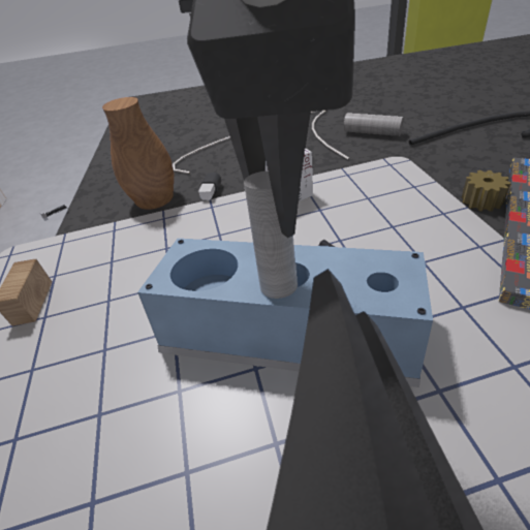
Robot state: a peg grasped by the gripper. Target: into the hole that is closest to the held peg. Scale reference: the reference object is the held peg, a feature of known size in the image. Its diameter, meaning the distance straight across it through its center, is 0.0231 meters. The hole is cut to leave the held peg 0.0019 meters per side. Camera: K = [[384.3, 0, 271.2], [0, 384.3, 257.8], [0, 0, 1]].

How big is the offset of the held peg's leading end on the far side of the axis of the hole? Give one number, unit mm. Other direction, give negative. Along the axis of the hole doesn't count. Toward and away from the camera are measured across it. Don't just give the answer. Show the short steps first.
Tip at x=278, y=286, hole at x=288, y=274
Gap along the axis ≈ 0.6 mm
Pushed straight in, it lands at x=278, y=286
Its miss has a component of 11.1 px closer to the camera
Scale that way ≈ 1.03 px/mm
Offset = 11.1 / 1.03 = 10.8 mm
Final answer: -10.8
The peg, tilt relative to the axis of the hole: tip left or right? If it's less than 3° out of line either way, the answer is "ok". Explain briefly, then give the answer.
Tip at x=278, y=286
50 mm back along its center line: x=270, y=214
If it were straight, that would be at x=271, y=215
The difference has a component of 1.3 px left
At about 1.86 px/mm, that's 1.3 / 1.86 = 0.7 mm
Its tail end leans asin(0.7 / 50) = 1° that way, so its tip points right
Final answer: ok
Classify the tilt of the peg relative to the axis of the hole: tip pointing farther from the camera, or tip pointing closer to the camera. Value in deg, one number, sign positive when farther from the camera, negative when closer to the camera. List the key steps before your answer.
If it were straight, the peg would be seen about 49° from end-on
It's seen about 51° from end-on
Its tail end leans 51 - 49 = 2° farther from the camera, so its tip points closer to the camera
Final answer: -2
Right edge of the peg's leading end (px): x=297, y=284
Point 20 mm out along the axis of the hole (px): x=286, y=249
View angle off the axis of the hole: 51°
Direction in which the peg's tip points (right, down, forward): [0.10, 0.82, 0.57]
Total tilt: 2°
